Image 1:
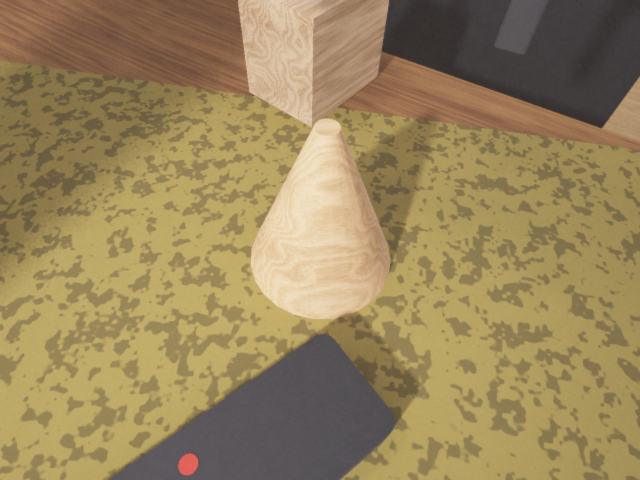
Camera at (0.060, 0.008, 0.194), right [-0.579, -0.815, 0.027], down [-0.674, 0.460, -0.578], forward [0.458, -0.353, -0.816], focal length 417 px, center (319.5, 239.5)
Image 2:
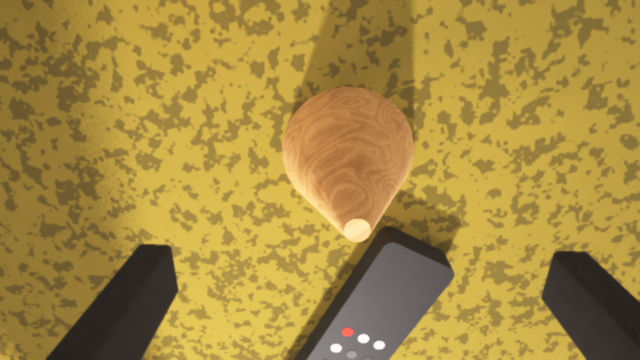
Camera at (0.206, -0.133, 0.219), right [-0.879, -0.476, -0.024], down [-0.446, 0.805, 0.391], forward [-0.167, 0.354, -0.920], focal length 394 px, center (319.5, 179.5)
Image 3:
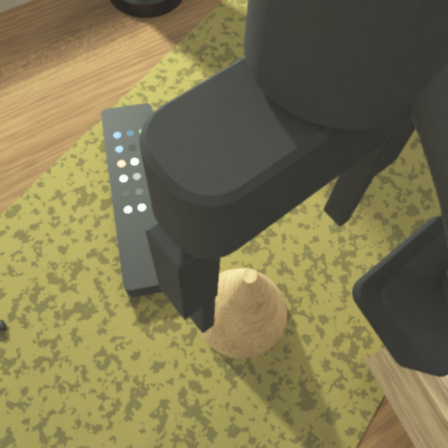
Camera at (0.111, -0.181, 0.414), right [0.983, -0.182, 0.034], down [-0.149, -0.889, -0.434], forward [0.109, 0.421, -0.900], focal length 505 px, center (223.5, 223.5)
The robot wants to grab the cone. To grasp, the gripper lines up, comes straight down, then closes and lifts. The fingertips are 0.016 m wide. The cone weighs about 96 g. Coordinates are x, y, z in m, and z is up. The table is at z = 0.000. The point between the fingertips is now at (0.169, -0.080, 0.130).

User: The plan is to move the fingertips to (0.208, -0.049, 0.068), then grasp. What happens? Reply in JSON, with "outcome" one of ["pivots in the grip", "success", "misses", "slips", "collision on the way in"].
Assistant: {"outcome": "collision on the way in"}

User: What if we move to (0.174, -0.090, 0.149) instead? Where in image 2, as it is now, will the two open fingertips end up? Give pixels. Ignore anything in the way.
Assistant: (138, 274) and (594, 282)

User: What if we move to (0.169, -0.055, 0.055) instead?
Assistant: (216, 209) and (426, 212)

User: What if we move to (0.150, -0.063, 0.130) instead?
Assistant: (216, 333) and (553, 340)

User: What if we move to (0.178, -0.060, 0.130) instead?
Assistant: (123, 304) and (469, 311)

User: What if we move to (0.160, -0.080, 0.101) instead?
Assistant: (230, 225) and (519, 229)

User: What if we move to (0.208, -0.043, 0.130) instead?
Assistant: (5, 304) and (346, 311)

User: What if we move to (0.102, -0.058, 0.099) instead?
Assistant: (345, 328) and (598, 333)

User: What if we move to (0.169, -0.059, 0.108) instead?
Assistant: (179, 272) and (467, 277)
